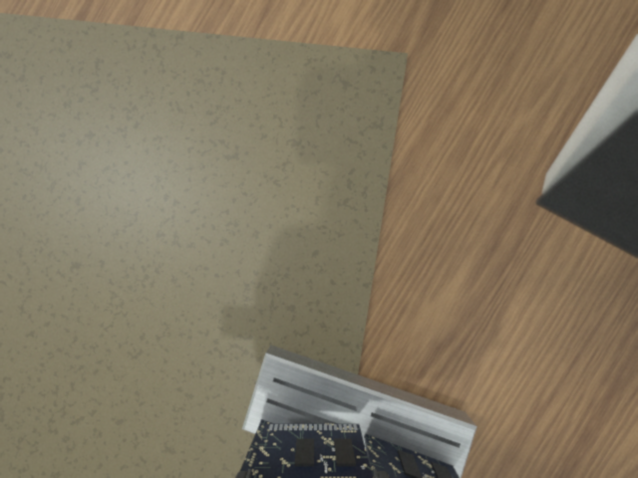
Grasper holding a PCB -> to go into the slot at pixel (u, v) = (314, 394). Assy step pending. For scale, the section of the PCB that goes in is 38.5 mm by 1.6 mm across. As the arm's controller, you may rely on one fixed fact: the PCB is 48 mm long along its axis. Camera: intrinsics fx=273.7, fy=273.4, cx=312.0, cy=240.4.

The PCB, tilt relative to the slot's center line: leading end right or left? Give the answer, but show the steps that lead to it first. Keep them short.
Leading end at x=312, y=425
20 mm back along its center line: x=312, y=465
If it were straight, that would be at x=307, y=463
The difference has a component of 4.6 px right
At about 2.96 px/mm, that's 4.6 / 2.96 = 1.6 mm
Its tail end leans asin(1.6 / 20) = 5° that way, so its leading end points left
So: Left

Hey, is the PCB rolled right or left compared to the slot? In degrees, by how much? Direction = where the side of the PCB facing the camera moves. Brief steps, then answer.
Across its leading end, its midline runs from x=265, y=425 to x=359, y=425
Matched to the slot, that would run from x=268, y=411 to x=356, y=439
So it's rolled about 17° left
So: 17 degrees left

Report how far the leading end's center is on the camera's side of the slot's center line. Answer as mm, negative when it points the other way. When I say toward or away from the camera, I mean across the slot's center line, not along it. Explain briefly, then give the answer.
Leading end at x=312, y=425, slot at x=314, y=394
Gap along the axis ≈ 7.9 mm
Pushed straight in, it lands at x=313, y=413
Its miss has a component of 19.4 px away from the camera
Scale that way ≈ 2.28 px/mm
Offset = 19.4 / 2.28 = 8.5 mm
So: -8.5
